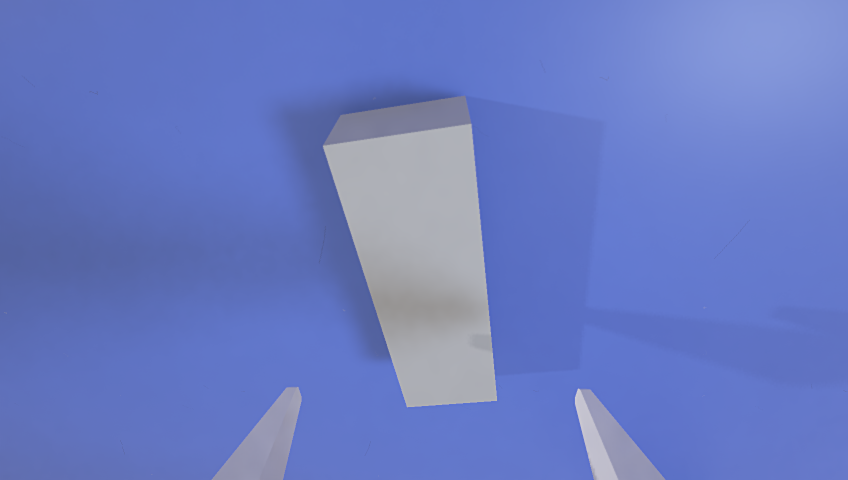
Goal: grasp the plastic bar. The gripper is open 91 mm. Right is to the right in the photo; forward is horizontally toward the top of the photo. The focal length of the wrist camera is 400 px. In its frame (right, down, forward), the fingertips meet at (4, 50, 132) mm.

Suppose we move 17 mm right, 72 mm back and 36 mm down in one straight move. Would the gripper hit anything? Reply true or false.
false
